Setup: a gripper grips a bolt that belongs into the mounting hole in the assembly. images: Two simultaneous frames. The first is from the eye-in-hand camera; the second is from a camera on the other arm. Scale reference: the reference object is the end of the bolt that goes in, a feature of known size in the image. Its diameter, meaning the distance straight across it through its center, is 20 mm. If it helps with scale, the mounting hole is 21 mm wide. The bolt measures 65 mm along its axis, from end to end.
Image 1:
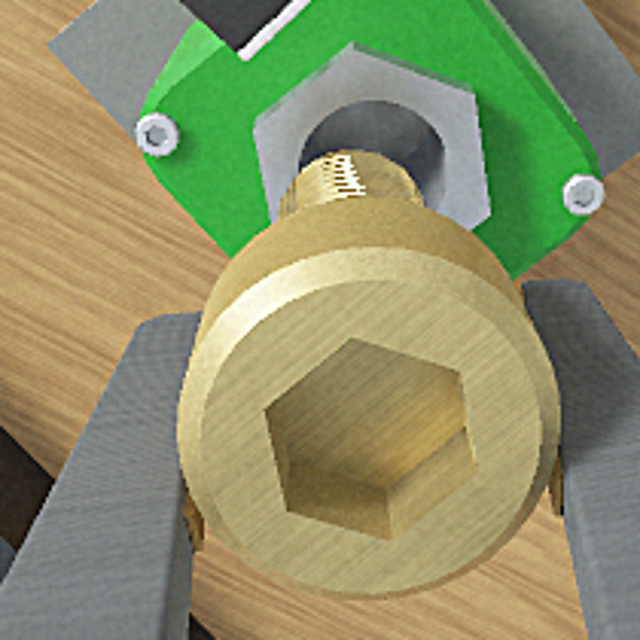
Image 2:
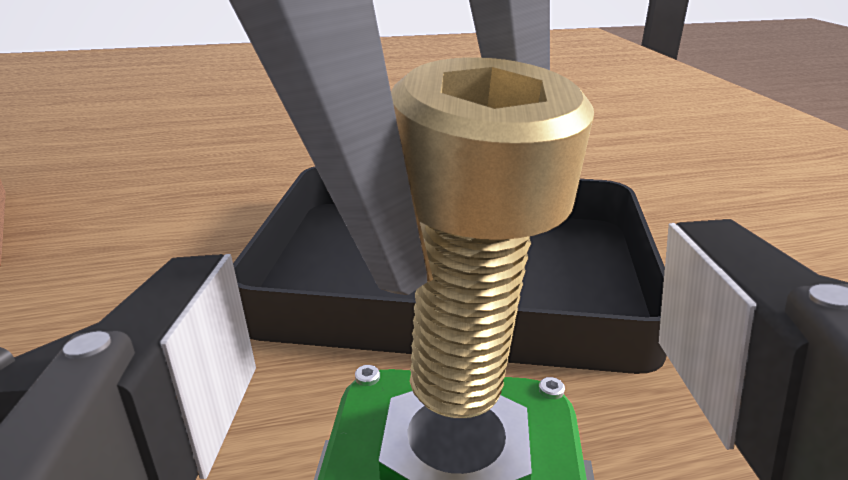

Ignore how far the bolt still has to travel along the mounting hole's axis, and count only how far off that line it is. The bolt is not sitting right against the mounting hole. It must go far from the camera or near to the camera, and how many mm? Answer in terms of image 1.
Near to the camera, by 3.2 mm.
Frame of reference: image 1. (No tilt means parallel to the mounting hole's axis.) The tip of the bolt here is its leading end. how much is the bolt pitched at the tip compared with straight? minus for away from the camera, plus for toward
-5.2°
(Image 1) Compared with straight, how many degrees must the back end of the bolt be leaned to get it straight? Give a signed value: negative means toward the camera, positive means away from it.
+5.2°
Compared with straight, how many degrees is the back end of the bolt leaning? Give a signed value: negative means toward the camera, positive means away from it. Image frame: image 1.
-5.2°
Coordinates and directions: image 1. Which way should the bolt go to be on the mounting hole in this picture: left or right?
right
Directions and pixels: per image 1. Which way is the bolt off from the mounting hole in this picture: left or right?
left
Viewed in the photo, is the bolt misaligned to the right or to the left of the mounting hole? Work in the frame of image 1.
Left
